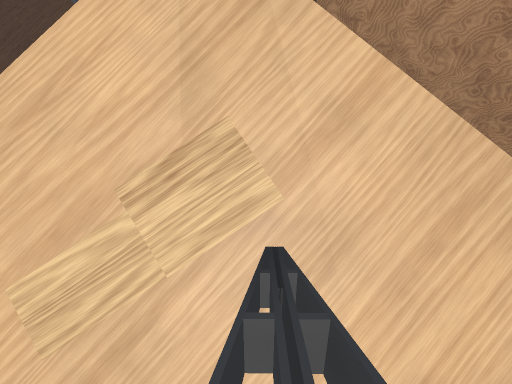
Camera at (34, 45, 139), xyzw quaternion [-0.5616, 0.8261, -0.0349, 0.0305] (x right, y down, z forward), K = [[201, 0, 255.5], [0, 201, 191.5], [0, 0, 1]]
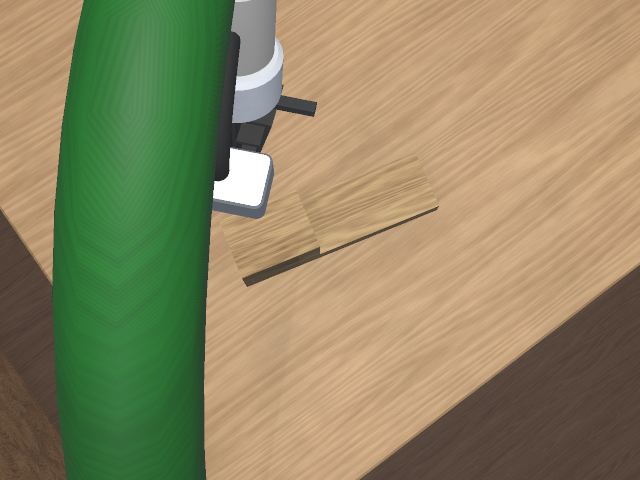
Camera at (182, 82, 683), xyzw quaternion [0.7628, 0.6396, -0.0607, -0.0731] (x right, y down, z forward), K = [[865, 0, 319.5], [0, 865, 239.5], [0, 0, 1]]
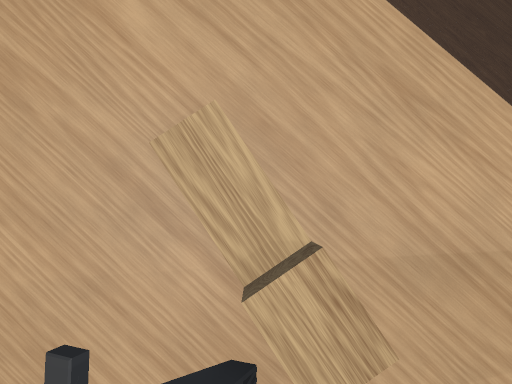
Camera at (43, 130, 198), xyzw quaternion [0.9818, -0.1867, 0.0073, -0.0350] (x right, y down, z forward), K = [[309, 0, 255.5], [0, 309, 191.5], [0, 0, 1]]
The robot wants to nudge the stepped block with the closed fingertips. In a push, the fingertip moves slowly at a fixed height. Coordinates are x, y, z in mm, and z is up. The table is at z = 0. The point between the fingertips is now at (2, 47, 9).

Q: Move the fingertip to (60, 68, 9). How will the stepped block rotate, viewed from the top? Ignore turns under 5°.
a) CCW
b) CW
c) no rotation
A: a

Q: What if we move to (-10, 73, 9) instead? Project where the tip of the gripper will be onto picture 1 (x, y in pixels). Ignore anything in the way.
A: (242, 293)
